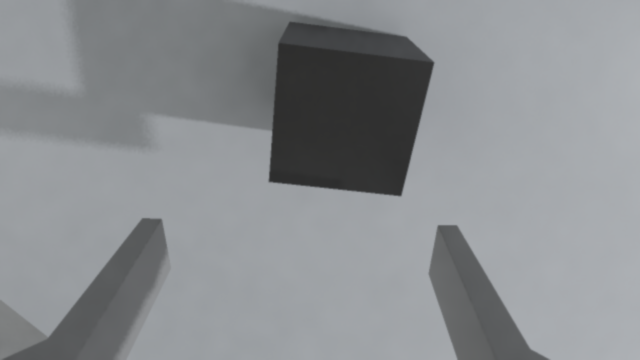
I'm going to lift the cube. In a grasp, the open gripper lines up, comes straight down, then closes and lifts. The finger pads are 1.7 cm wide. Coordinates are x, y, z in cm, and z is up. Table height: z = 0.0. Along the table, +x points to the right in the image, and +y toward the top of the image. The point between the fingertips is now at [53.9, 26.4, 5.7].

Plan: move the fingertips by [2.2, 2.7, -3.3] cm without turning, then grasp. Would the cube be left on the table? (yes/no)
no

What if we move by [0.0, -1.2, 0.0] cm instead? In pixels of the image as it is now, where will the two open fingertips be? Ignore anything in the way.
[174, 278] and [427, 283]

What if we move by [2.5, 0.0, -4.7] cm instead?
[276, 168] and [471, 172]
